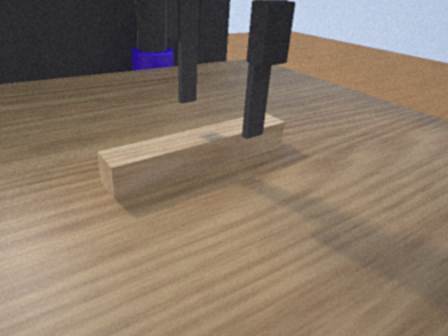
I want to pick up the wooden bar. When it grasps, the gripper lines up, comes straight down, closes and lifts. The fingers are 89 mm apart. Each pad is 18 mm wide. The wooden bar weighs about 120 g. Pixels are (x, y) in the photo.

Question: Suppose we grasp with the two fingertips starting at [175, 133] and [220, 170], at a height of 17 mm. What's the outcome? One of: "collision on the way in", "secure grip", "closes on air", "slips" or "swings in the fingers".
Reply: secure grip
